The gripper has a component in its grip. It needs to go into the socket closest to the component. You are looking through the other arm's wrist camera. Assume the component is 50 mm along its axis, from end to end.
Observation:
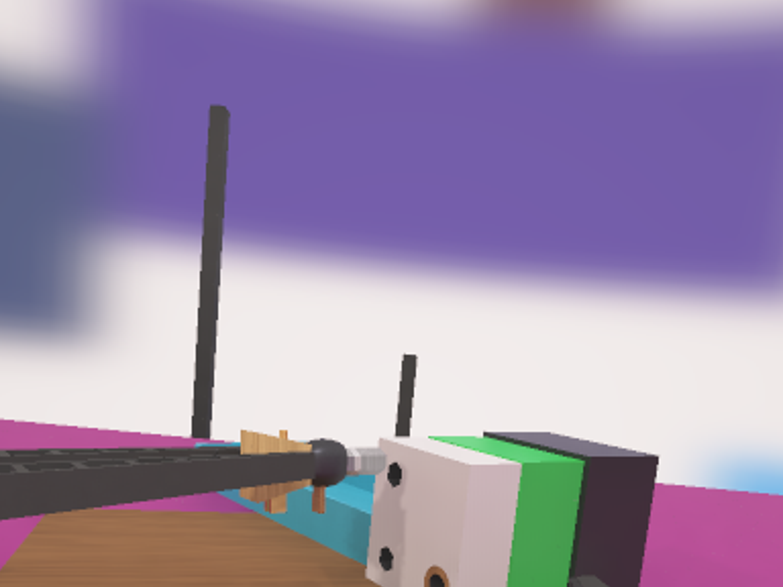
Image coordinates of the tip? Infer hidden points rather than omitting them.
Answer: [379, 460]

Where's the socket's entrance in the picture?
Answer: [394, 474]

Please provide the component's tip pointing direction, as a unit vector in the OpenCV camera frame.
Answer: [0.81, -0.02, 0.59]

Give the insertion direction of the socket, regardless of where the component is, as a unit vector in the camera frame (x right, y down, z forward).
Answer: [0.81, 0.00, 0.58]

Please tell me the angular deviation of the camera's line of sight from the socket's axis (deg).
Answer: 55

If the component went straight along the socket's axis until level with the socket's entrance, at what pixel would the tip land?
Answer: [404, 460]

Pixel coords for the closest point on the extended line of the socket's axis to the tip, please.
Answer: [369, 475]

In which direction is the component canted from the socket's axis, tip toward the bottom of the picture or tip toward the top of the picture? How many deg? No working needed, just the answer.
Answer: 1° up

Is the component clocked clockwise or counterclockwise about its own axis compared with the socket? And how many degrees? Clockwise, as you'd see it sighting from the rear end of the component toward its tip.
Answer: Can't tell exactly from this view: probably between 8° clockwise and 25° counterclockwise. I'd look again from closer, or from another side.

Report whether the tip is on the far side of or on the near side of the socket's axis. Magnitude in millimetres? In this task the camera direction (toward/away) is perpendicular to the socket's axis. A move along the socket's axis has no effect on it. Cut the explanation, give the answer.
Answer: 7 mm to the near side

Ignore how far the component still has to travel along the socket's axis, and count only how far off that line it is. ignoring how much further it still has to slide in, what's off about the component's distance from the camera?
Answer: it's too close
